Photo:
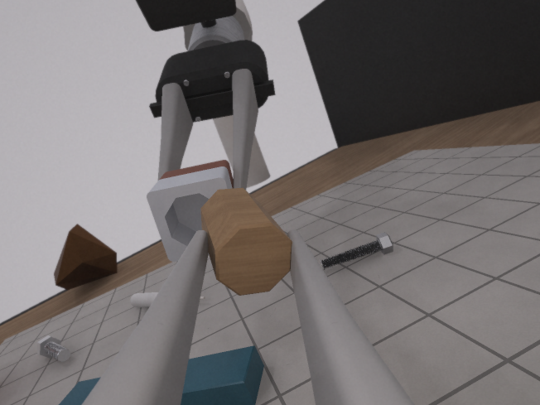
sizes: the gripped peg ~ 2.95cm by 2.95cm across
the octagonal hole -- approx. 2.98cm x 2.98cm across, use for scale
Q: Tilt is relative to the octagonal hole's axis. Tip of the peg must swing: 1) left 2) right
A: 2
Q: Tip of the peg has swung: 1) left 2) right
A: 1
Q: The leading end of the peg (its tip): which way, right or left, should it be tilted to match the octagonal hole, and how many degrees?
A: Right, 13°
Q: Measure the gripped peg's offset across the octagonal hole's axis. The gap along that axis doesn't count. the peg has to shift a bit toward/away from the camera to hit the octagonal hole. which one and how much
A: away, 10.7 mm
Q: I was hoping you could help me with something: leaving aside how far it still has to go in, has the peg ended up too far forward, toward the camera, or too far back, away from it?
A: forward
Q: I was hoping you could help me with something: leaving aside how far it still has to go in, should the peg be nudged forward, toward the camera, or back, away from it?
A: back
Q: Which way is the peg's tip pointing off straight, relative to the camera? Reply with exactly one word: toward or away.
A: away
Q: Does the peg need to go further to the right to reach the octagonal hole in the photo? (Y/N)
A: N
